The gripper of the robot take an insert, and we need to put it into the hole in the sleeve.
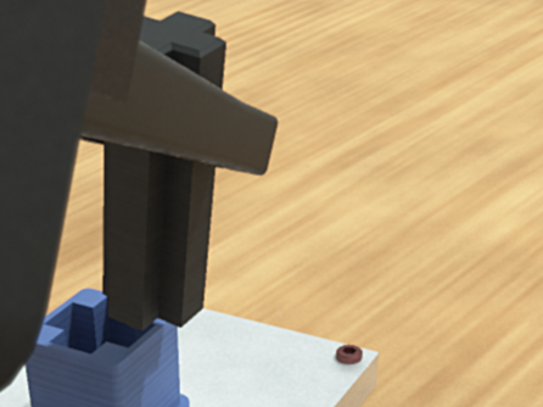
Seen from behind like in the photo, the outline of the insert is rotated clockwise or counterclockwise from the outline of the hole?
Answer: clockwise
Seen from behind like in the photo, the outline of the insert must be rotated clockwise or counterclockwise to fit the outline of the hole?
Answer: counterclockwise
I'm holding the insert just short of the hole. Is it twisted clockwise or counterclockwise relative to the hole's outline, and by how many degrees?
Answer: Clockwise, 2 degrees.
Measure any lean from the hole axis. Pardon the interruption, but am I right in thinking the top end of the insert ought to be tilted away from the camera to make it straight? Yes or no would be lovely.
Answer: Yes
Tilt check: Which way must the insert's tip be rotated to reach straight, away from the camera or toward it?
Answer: The tip must be rotated 7° toward the camera.
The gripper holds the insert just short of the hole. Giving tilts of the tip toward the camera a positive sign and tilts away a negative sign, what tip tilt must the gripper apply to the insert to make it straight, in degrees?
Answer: +7°
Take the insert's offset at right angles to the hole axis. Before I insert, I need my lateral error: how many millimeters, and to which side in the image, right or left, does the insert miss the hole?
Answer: 11.4 mm, right
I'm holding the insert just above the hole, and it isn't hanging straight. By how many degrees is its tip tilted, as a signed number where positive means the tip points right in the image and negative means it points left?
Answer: -5°
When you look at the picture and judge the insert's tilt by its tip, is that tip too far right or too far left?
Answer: The tip is too far left.
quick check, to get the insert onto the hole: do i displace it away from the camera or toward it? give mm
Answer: away from the camera, 8.1 mm
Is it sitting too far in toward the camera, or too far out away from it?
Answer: Too far in toward the camera
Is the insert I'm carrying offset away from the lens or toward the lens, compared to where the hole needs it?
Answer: It's offset toward the lens.
